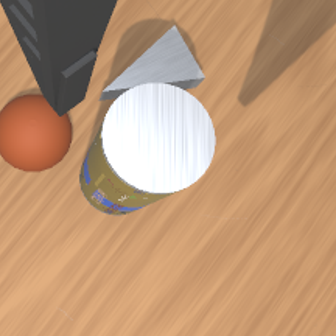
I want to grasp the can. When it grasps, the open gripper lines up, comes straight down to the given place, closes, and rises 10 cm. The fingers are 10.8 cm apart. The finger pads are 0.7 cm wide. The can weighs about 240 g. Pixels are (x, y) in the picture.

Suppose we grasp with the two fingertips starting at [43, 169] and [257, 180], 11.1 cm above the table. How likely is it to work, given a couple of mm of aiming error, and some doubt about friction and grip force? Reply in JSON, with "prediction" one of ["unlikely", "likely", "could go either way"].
{"prediction": "could go either way"}
